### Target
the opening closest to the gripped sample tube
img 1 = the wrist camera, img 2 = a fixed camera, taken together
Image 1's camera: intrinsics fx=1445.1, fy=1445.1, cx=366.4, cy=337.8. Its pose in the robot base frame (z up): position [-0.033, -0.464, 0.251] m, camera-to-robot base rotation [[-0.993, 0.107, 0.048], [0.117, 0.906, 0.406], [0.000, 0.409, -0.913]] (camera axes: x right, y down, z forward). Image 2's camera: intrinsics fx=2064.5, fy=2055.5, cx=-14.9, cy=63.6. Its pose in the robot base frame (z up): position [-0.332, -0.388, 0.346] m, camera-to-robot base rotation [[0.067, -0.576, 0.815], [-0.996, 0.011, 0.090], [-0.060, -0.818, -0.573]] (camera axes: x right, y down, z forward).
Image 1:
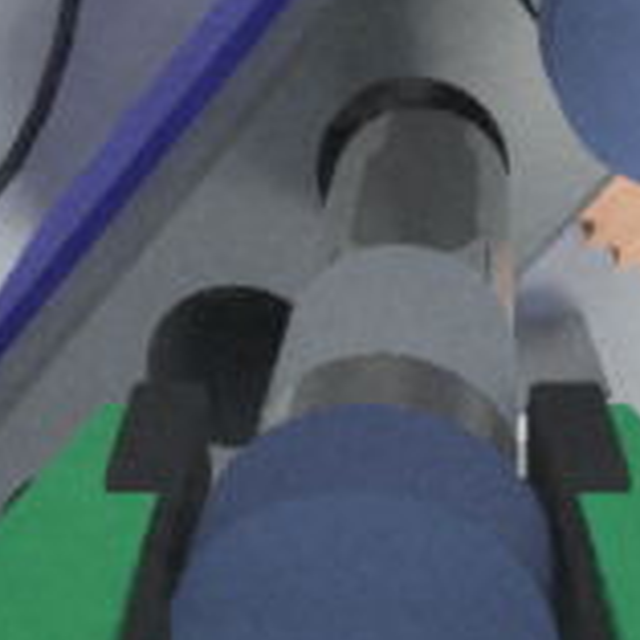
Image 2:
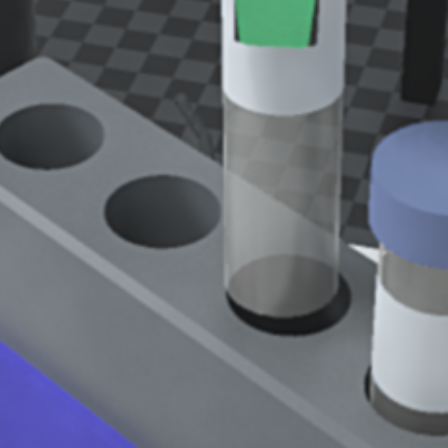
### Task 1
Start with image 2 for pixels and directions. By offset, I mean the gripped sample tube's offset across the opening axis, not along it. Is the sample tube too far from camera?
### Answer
No

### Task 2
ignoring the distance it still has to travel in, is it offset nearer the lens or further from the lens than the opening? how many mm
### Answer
nearer the lens, 0.9 mm

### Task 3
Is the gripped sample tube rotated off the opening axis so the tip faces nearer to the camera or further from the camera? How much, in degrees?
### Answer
4° nearer

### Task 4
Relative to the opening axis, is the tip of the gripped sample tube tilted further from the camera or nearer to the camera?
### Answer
nearer
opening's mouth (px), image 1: (412, 171)
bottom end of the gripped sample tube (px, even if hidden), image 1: (420, 190)
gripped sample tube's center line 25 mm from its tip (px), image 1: (410, 268)
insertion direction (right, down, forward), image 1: [0.00, -0.41, 0.91]
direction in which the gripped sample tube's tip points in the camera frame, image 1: [0.08, -0.42, 0.90]
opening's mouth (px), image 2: (288, 294)
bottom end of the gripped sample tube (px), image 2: (281, 286)
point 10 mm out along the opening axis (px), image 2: (290, 254)
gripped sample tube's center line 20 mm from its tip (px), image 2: (281, 199)
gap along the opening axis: 2.8 mm
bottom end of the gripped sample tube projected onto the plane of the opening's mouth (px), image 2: (280, 297)
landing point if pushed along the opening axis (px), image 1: (420, 182)
